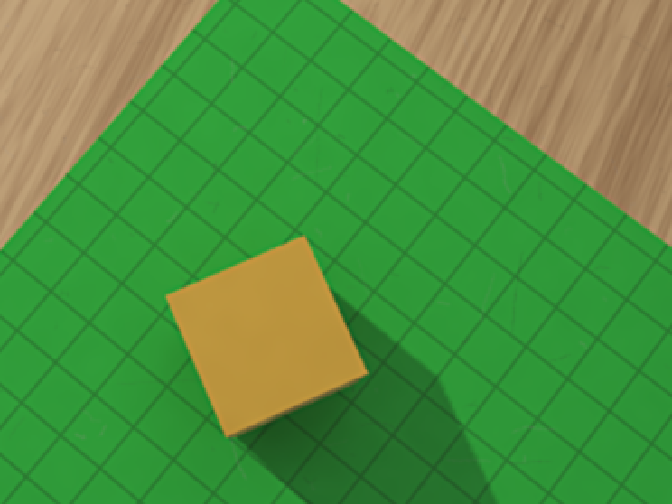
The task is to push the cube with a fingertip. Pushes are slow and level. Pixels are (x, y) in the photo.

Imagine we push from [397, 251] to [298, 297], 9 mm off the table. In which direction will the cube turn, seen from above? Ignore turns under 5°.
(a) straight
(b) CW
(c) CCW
c
